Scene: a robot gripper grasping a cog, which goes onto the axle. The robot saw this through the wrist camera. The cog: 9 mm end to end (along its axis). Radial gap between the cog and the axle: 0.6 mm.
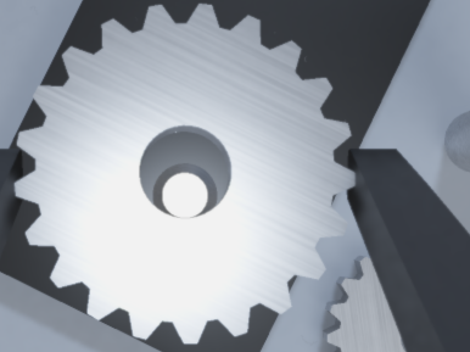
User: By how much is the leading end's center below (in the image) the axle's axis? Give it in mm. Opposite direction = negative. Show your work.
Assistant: Leading end at (184, 175), axle at (184, 195)
Gap along the axis ≈ 31.0 mm
Pushed straight on, it lands at (184, 182)
Its miss has a component of 12.8 px up in the image
Scale that way ≈ 6.19 px/mm
Offset = 12.8 / 6.19 = 2.1 mm
So: -2.1

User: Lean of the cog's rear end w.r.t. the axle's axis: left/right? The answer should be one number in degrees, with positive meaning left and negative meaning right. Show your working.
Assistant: Leading end at (184, 175)
10 mm back along its center line: (185, 171)
If it were straight, that would be at (184, 172)
The difference has a component of 1.5 px right
At about 8.0 px/mm, that's 1.5 / 8.0 = 0.2 mm
Its rear end leans asin(0.2 / 10) = 1° that way, so its leading end points left
So: -1

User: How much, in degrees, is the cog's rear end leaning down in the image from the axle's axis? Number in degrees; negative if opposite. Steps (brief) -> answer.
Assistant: Leading end at (184, 175)
10 mm back along its center line: (185, 171)
If it were straight, that would be at (184, 172)
The difference has a component of 1.3 px up in the image
At about 8.0 px/mm, that's 1.3 / 8.0 = 0.2 mm
Its rear end leans asin(0.2 / 10) = 1° that way, so its leading end points down in the image
So: -1
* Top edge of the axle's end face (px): (184, 173)
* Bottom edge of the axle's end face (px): (184, 217)
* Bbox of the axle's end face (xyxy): [162, 173, 206, 217]
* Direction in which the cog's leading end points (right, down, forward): [-0.02, 0.06, 1.00]
